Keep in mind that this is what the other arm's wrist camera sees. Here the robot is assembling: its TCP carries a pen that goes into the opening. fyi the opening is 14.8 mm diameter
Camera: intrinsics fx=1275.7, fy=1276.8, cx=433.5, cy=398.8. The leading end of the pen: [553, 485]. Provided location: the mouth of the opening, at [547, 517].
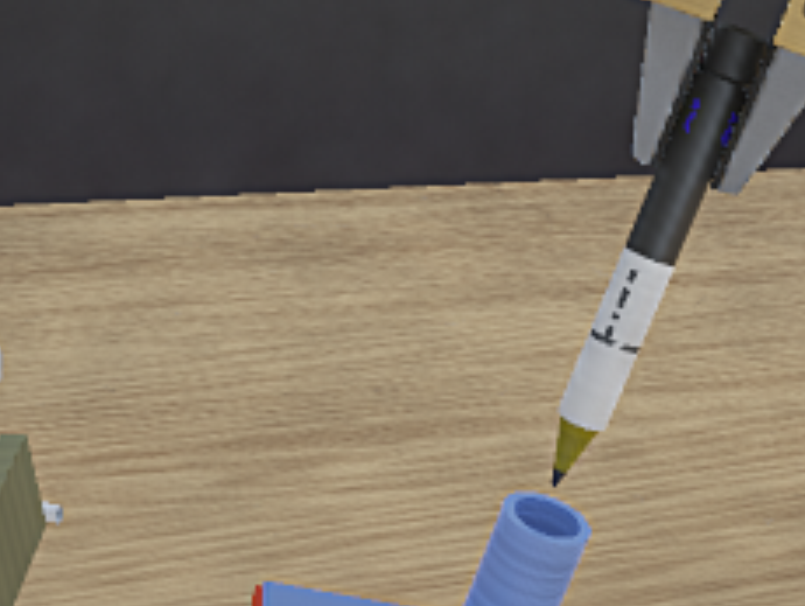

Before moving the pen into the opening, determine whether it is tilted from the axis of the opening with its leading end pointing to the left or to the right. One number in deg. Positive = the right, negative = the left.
-1
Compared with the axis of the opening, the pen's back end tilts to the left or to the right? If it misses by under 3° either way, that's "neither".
neither
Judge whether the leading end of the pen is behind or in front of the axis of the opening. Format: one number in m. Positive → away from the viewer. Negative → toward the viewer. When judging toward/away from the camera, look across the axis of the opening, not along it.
0.010
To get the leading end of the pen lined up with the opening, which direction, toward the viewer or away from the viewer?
Toward
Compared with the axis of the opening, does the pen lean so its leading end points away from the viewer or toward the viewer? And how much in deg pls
Toward, 7°
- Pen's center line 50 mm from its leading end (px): [643, 270]
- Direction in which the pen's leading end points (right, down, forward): [-0.34, 0.89, 0.30]
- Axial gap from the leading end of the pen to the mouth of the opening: 0.003 m
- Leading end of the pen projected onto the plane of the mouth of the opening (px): [549, 495]
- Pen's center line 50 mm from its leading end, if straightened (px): [638, 275]
